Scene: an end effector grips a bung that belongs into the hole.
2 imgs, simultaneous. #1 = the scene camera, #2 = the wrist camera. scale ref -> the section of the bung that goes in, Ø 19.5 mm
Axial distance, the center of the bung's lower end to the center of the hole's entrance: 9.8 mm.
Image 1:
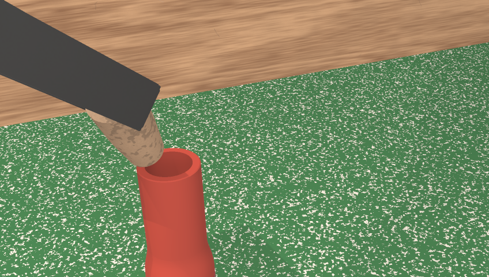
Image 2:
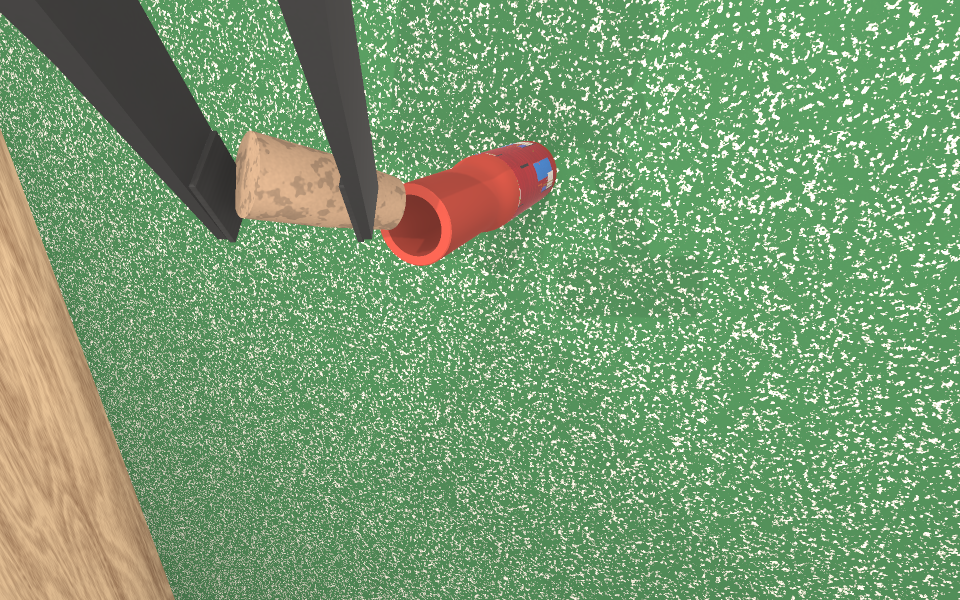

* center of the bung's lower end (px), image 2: (391, 203)
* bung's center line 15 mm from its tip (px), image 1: (134, 132)
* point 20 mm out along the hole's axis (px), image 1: (164, 121)
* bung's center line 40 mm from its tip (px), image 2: (246, 175)
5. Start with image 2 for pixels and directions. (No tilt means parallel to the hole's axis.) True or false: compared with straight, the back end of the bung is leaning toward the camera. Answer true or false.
false
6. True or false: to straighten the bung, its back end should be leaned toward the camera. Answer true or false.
true
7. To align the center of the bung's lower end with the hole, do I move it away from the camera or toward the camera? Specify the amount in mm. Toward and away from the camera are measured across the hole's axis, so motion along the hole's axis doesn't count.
away, 2.6 mm
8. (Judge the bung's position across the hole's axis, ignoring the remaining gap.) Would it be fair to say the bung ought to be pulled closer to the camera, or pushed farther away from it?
pushed
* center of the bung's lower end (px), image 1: (145, 149)
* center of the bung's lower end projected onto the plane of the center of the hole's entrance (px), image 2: (408, 197)
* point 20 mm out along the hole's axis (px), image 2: (377, 243)
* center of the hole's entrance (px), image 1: (168, 163)
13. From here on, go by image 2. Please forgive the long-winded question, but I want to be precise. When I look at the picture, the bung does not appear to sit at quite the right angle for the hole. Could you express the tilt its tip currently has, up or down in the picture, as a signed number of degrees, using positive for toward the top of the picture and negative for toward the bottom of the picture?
-27°
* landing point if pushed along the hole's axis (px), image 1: (148, 170)
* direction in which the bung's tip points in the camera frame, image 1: [0.16, 0.48, 0.87]
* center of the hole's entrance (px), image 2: (413, 226)
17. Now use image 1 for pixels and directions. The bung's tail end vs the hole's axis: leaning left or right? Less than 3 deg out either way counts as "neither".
left
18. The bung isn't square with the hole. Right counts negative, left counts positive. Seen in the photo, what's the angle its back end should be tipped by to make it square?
-13°
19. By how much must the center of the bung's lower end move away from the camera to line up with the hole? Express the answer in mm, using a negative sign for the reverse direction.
+2.9
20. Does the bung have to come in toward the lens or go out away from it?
out
